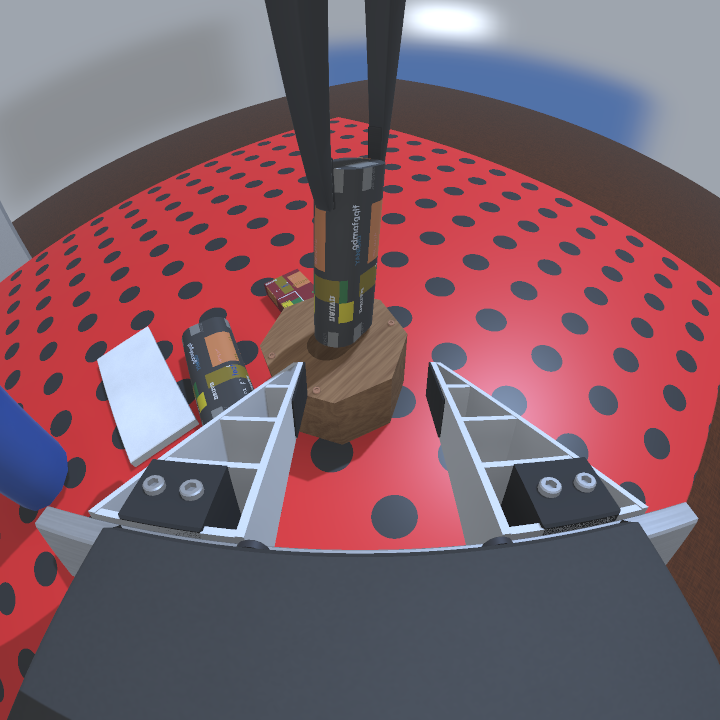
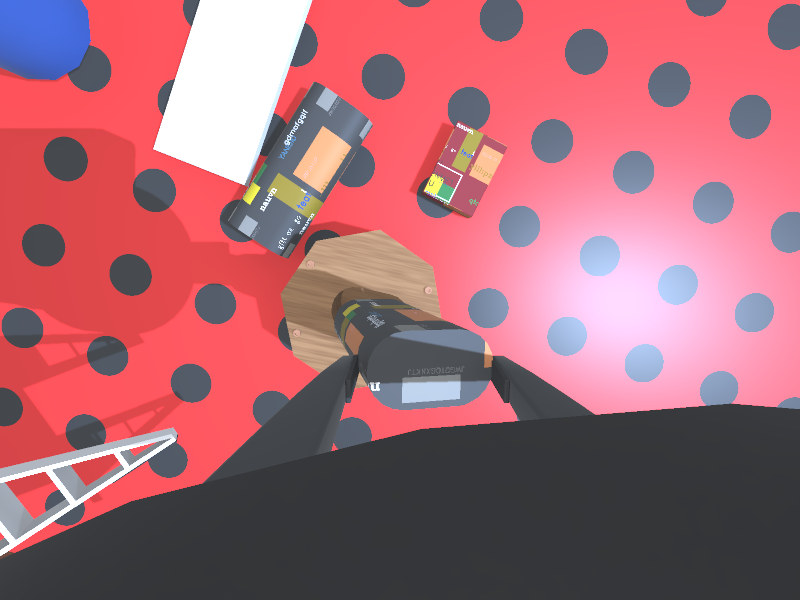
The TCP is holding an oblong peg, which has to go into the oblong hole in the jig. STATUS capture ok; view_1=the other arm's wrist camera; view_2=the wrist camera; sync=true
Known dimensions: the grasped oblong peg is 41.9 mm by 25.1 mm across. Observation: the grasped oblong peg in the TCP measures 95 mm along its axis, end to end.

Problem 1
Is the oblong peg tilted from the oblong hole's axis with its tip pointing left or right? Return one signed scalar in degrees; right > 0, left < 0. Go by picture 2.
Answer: -13.5
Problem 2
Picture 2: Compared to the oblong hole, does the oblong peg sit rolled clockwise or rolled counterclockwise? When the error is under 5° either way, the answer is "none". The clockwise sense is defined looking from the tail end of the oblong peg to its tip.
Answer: Counterclockwise
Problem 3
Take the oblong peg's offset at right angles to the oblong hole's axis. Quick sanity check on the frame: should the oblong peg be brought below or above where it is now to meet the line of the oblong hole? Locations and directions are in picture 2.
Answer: Above
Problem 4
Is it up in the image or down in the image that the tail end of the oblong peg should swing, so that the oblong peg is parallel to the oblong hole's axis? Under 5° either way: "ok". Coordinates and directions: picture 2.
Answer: ok
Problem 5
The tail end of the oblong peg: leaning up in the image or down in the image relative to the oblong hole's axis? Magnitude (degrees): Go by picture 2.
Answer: Up, 0.9°
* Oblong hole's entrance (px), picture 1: (337, 335)
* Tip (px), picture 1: (344, 327)
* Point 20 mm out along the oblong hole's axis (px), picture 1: (334, 311)
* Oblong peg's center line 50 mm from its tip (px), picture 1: (347, 248)
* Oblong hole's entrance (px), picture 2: (370, 313)
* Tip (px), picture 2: (374, 322)
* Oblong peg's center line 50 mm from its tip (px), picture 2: (397, 341)
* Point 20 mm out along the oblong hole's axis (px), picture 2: (368, 319)
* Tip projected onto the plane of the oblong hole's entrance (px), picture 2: (374, 320)
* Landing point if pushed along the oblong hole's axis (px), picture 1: (345, 335)
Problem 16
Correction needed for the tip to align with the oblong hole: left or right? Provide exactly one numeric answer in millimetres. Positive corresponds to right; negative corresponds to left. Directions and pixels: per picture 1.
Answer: -4.4
